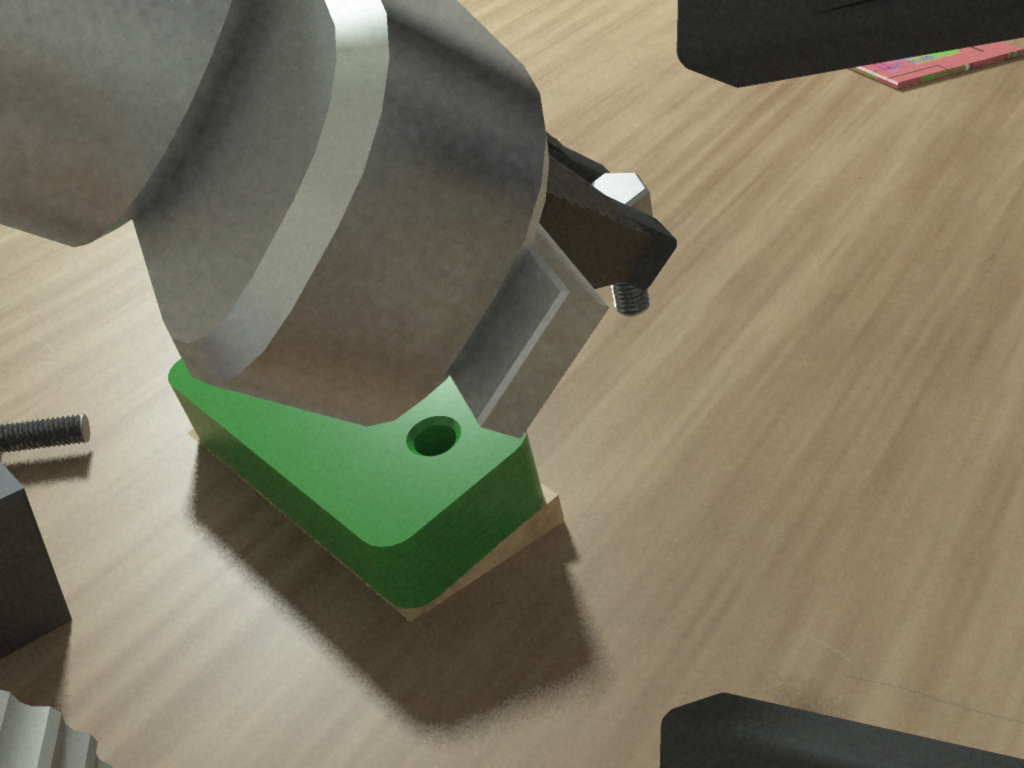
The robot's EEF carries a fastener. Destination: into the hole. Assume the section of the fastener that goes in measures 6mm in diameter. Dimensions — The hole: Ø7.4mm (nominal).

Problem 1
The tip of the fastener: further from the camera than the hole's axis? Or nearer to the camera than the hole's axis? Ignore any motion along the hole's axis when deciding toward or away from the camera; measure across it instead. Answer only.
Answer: further
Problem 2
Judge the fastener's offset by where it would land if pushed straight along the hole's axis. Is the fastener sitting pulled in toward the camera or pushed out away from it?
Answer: Pushed out away from the camera, 8 mm.
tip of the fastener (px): [632, 305]
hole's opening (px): [433, 435]
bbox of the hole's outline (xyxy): [412, 420, 454, 451]
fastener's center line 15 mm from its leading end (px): [621, 233]
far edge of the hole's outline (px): [431, 421]
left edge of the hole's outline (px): [412, 441]
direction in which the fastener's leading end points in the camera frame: [0.19, 0.72, 0.67]
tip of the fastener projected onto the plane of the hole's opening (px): [640, 352]
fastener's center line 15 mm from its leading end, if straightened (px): [621, 233]
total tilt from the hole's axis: 0.3°
